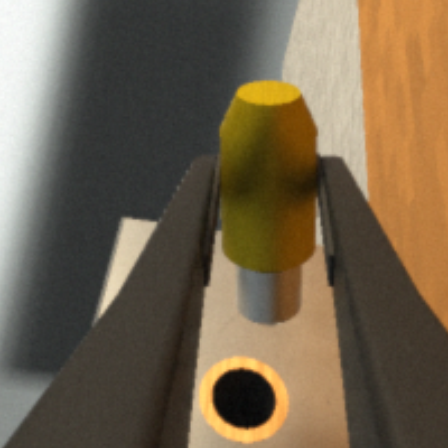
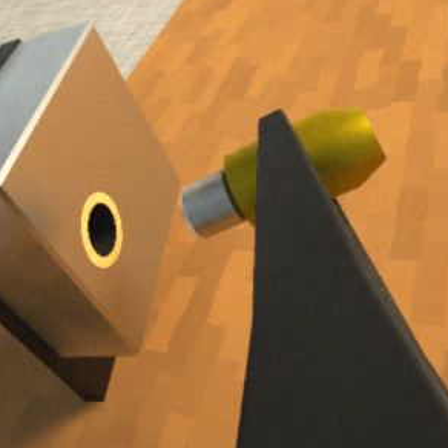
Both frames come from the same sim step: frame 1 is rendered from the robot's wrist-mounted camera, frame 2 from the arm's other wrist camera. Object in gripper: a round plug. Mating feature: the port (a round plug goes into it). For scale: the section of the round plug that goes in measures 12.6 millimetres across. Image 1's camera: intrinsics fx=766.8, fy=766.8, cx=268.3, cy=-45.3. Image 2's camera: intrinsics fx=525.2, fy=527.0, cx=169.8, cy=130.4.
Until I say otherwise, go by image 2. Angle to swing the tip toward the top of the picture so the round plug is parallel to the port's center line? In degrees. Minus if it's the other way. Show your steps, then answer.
Tip at (188, 215)
30 mm back along its center line: (310, 161)
If it were straight, that would be at (321, 198)
The difference has a component of 38.4 px toward the top of the picture
At about 4.83 px/mm, that's 38.4 / 4.83 = 8.0 mm
Its rear end leans asin(8.0 / 30) = 15° that way, so its tip points toward the bottom of the picture
So: 15
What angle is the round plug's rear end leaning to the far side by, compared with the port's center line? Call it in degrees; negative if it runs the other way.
1
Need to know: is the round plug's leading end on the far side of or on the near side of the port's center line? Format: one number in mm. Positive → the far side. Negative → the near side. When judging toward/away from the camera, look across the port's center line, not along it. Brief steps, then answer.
Image 2: tip at (188, 215), port at (102, 229)
Image 1: tip at (268, 310), port at (243, 397)
Let g be the gap along the axis, d the offset away from image 2's camera, and s the offset downward in image 2
s ≈ -0.7 mm
In image 2 it looks 19.8 mm out along the axis: 0.85 g + 0.53 d = 19.8
In image 1 it looks 1.0 mm across the axis (right is positive): 0.63 d + 0.78 s = 1.0
Solving: g = 21.8 mm, d = 2.5 mm
So: 2.5
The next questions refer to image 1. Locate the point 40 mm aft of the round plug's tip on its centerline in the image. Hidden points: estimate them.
(268, 112)
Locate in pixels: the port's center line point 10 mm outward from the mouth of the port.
(251, 362)
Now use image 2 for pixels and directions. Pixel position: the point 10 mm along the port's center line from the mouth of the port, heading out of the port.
(138, 224)
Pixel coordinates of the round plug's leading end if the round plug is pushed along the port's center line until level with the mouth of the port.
(107, 225)
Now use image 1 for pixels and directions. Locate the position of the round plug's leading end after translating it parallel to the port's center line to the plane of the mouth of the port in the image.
(251, 388)
